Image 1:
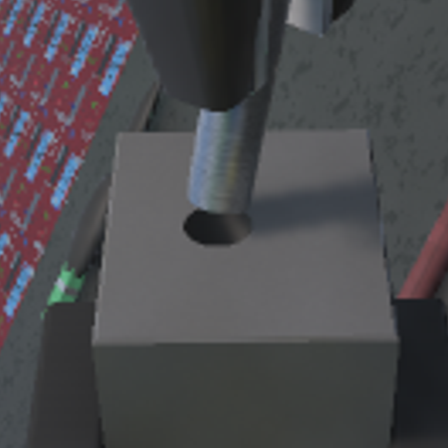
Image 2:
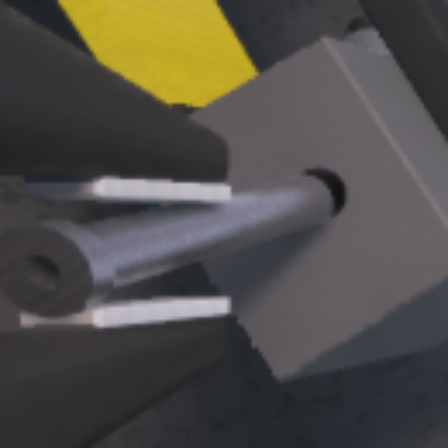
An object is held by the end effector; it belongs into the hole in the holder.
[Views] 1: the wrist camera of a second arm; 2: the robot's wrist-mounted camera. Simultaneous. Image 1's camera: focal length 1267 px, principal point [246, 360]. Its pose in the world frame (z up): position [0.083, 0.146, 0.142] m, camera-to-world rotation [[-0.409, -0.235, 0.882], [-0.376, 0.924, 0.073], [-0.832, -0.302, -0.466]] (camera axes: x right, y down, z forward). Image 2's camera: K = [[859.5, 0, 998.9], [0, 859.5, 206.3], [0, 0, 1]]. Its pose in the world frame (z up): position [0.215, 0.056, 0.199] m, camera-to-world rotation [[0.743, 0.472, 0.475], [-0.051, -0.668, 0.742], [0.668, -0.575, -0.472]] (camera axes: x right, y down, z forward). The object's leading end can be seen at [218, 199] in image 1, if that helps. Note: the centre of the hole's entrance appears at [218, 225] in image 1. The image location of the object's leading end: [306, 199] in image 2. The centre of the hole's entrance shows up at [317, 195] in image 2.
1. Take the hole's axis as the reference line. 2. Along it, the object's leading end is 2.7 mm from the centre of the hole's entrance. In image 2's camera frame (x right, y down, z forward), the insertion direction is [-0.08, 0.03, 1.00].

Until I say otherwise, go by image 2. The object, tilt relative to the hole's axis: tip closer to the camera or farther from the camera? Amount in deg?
3° closer

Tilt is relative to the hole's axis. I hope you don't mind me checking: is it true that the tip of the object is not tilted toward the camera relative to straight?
No

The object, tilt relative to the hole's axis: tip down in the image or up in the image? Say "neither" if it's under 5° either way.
up

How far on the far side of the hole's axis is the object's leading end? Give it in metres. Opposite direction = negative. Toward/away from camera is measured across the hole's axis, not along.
-0.0005
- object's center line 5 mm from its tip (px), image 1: [226, 153]
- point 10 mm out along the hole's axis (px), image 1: [216, 141]
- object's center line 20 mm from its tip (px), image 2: [157, 240]
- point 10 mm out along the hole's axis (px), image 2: [257, 191]
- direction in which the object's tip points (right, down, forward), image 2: [-0.02, -0.22, 0.98]
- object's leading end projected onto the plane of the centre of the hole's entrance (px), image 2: [321, 200]
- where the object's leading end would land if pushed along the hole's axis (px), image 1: [218, 220]
